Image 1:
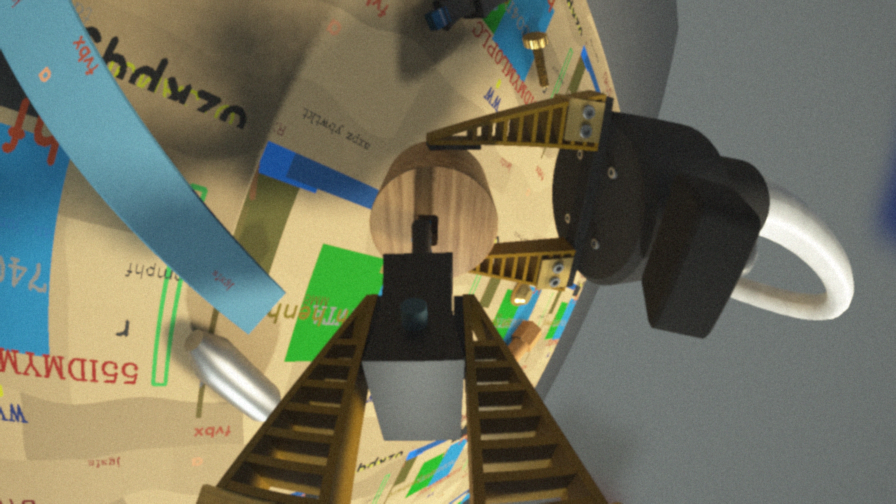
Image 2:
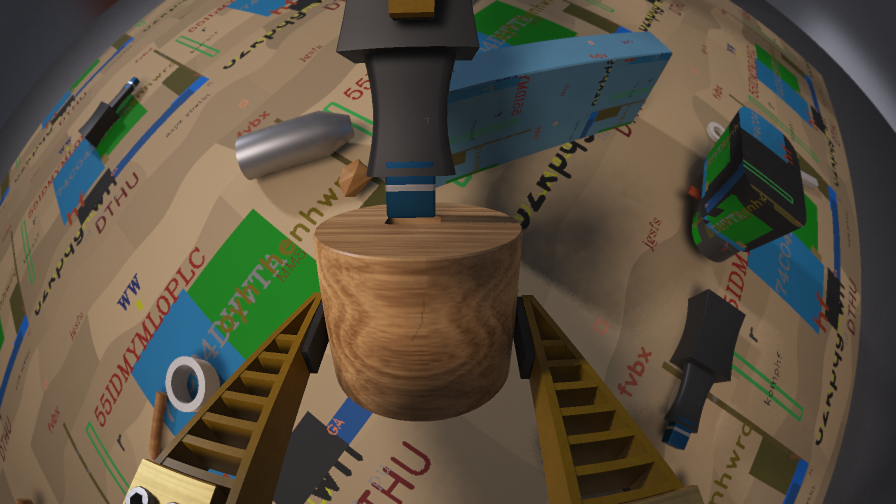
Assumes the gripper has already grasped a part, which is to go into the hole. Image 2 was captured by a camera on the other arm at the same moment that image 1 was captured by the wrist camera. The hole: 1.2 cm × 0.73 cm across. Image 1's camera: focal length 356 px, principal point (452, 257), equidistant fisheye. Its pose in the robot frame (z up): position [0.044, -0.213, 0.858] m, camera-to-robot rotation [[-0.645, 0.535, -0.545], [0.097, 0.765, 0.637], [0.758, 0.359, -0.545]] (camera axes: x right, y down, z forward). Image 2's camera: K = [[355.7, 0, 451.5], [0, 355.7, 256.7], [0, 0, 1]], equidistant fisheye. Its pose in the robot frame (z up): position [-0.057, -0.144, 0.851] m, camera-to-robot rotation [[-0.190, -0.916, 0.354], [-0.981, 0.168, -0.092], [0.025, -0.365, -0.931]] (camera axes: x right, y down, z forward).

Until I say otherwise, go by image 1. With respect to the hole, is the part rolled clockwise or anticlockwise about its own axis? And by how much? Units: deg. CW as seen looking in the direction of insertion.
anticlockwise, 2°
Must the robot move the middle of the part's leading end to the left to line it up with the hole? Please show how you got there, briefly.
Tip at (422, 233), hole at (427, 230)
Gap along the axis ≈ 0.9 mm
Pushed straight in, it lands at (422, 232)
Its miss has a component of 4.5 px to the left
Scale that way ≈ 2.94 px/mm
Offset = 4.5 / 2.94 = 1.5 mm
So: no
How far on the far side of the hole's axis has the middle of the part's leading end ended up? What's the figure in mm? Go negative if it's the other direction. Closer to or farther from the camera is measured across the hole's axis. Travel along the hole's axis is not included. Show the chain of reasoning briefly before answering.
Image 1: tip at (422, 233), hole at (427, 230)
Image 2: tip at (411, 214), hole at (413, 219)
Let g be the gap along the axis, d the offset away from image 1's camera, and s the offset to the right in image 1
s ≈ -1.5 mm
In image 1 it looks 1.0 mm out along the axis: 0.47 g + 0.88 d + 0.01 s = 1.0
In image 2 it looks 1.3 mm out along the axis: 0.97 g + 0.05 d - 0.24 s = 1.3
Solving: g = 0.9 mm, d = 0.7 mm
So: +0.7
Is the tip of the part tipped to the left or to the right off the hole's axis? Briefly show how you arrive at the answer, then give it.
Tip at (422, 233)
50 mm back along its center line: (419, 339)
If it were straight, that would be at (411, 339)
The difference has a component of 7.9 px to the right
At about 4.48 px/mm, that's 7.9 / 4.48 = 1.8 mm
Its rear end leans asin(1.8 / 50) = 2° that way, so its tip points to the left
So: left
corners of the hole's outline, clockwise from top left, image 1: (416, 214), (438, 215), (437, 246), (416, 245)
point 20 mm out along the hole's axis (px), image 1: (424, 262)
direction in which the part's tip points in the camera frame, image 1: [-0.05, -0.53, 0.85]
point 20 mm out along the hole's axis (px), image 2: (412, 127)
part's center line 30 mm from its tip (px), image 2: (409, 76)
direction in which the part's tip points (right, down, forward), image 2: [-0.01, 0.92, 0.38]
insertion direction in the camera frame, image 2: [-0.01, 0.94, 0.35]
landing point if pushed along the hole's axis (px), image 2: (411, 218)
